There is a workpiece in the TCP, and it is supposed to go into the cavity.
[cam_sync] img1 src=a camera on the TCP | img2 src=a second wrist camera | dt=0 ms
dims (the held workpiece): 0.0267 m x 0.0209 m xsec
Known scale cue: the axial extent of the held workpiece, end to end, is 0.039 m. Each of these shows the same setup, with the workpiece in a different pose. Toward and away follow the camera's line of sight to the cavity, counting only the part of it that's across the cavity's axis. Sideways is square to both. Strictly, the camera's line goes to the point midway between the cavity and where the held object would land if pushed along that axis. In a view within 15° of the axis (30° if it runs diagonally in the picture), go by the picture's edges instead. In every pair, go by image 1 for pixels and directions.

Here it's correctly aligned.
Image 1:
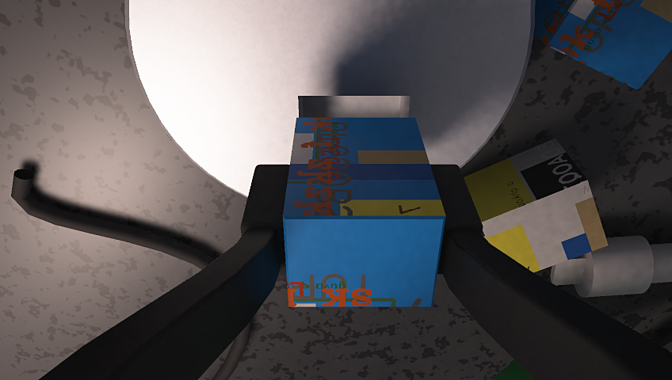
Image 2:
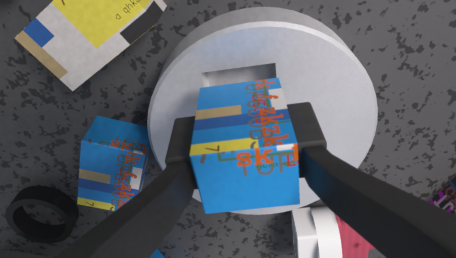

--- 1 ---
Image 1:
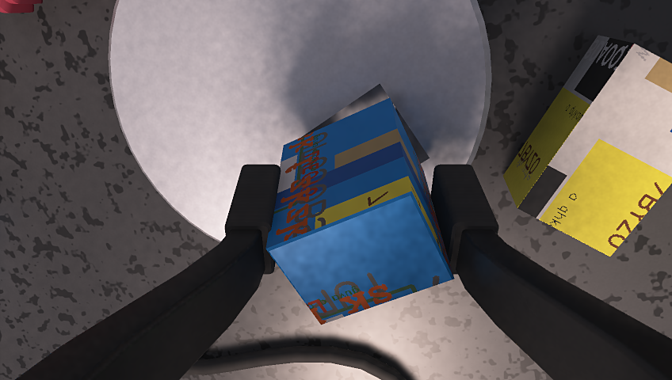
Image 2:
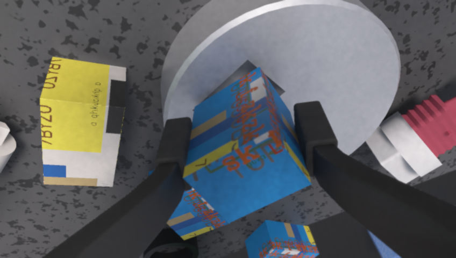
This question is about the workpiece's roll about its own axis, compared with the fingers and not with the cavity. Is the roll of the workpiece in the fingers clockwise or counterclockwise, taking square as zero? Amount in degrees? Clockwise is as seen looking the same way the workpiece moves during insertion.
26° counterclockwise
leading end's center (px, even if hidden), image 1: (354, 157)
